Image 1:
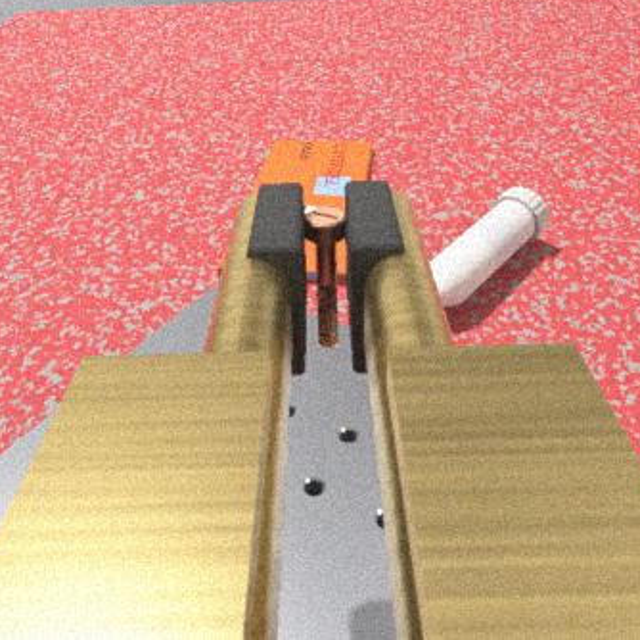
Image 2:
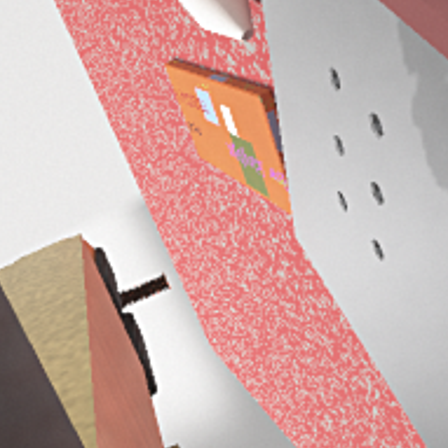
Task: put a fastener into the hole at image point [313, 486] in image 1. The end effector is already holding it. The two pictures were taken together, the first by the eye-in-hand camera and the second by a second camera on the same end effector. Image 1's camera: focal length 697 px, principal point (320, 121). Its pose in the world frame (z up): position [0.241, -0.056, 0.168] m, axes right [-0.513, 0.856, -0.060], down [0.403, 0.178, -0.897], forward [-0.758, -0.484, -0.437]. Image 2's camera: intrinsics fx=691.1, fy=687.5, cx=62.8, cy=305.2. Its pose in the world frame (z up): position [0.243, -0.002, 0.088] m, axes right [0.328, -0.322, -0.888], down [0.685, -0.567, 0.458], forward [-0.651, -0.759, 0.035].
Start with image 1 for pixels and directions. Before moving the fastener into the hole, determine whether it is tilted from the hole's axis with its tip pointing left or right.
Right
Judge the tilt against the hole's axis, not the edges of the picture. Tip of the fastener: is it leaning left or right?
Right.
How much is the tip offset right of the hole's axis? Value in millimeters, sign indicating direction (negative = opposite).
2.6
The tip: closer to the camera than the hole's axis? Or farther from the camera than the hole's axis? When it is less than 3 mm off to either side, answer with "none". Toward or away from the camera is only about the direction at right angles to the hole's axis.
Closer
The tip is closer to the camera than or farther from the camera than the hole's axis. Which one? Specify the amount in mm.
Closer, 11.4 mm
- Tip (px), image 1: (328, 341)
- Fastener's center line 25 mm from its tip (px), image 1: (324, 222)
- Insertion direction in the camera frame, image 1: [-0.01, 0.95, 0.32]
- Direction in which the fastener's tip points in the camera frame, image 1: [0.03, 0.95, 0.32]
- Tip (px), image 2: (167, 280)
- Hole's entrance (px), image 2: (377, 193)
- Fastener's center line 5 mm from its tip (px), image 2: (144, 290)
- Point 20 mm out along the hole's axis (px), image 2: (283, 229)
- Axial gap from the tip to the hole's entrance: 46.8 mm
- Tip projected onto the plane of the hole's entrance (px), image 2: (399, 193)
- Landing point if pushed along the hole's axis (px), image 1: (325, 531)
